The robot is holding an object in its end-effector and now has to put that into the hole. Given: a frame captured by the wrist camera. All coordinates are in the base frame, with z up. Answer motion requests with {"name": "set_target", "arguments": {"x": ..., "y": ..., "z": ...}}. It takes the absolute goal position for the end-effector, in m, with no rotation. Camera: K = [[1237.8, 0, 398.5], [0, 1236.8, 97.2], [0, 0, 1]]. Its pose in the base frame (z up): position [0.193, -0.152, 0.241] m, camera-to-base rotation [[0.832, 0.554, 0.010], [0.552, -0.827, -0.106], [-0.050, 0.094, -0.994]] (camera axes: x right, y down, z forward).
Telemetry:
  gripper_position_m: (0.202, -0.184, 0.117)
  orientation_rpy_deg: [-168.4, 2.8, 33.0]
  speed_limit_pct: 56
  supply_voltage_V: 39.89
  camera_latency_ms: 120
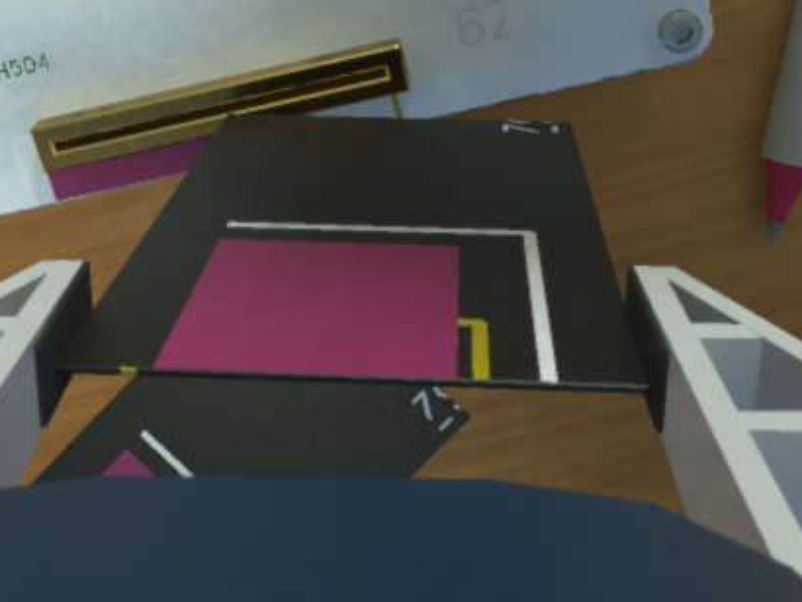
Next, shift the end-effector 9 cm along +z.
{"name": "set_target", "arguments": {"x": 0.202, "y": -0.184, "z": 0.207}}
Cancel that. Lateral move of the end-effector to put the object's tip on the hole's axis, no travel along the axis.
{"name": "set_target", "arguments": {"x": 0.178, "y": -0.199, "z": 0.119}}
